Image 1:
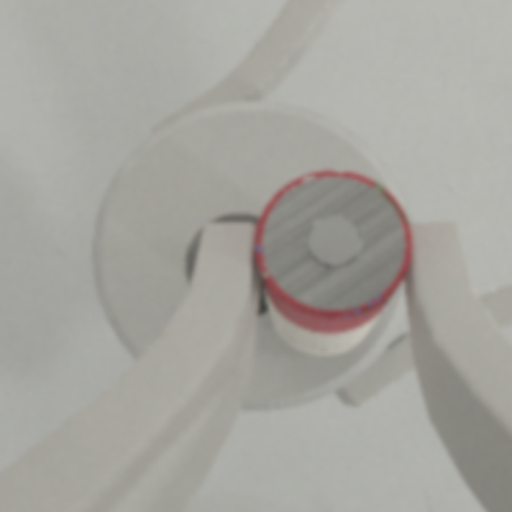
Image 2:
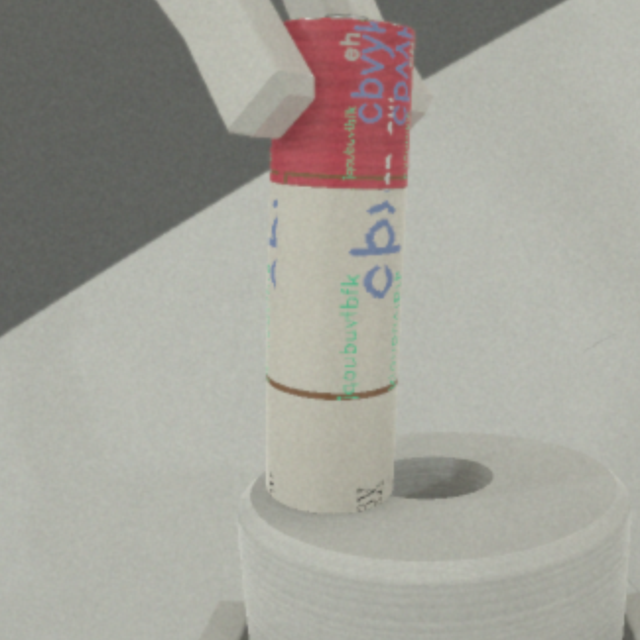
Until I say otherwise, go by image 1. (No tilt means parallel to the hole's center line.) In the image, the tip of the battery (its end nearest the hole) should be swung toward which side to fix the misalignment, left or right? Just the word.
right

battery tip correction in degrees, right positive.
2

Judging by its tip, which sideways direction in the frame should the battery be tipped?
Right

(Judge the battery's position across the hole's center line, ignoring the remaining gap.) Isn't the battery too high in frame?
No

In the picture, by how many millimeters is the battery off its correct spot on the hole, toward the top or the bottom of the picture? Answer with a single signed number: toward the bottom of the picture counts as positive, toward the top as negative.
+7.2 mm

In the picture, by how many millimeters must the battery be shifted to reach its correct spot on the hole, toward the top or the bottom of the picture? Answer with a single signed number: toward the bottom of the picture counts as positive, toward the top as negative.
-7.2 mm

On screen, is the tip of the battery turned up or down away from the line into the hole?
down

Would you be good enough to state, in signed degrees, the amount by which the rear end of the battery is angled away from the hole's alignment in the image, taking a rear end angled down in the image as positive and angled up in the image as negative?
-6°

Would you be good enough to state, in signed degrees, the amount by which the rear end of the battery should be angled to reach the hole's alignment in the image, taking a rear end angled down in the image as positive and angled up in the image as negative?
+6°

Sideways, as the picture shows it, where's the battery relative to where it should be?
Too far right
